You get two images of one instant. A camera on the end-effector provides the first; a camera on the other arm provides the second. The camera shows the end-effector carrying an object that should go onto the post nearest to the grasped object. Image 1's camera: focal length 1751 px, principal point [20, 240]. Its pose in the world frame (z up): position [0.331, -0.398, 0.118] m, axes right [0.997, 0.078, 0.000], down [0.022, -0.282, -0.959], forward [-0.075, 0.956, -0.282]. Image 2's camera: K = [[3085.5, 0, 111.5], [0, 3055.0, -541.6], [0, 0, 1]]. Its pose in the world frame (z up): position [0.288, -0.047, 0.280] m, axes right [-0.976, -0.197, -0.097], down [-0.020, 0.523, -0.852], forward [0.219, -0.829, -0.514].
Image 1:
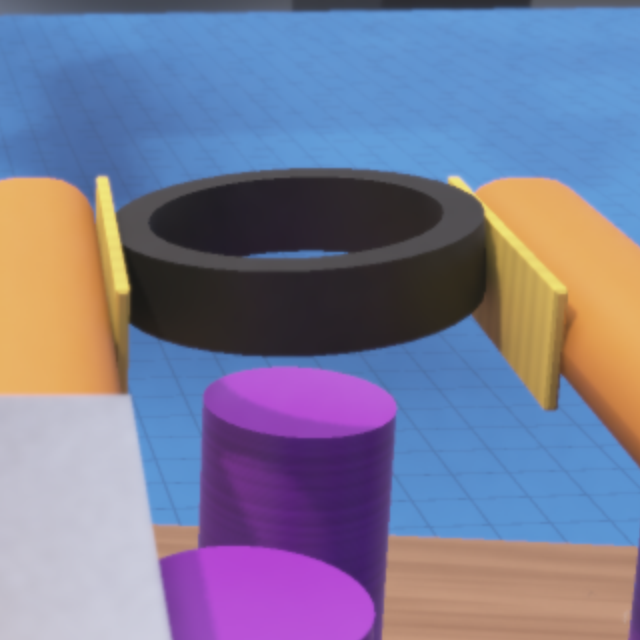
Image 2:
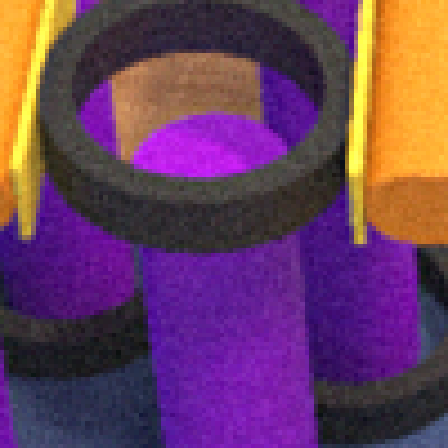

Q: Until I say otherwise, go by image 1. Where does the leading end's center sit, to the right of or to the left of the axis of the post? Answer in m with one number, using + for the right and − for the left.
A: -0.0006
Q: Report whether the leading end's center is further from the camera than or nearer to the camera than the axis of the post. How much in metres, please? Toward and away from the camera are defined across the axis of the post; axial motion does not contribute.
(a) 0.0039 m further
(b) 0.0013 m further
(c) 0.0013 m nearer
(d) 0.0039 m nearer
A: a
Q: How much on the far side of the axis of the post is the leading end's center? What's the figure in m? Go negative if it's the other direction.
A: 0.0039
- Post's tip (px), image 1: [299, 400]
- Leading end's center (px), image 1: [296, 293]
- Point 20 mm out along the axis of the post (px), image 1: [310, 165]
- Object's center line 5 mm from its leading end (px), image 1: [294, 236]
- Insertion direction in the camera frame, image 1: [0.00, 0.96, 0.28]
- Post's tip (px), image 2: [210, 169]
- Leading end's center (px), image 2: [198, 138]
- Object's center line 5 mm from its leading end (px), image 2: [198, 100]
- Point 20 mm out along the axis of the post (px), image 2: [193, 16]
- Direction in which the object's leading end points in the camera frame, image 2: [0.02, 0.85, 0.53]
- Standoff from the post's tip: 0.0080 m
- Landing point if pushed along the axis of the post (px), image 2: [205, 199]
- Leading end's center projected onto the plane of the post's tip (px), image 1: [292, 383]
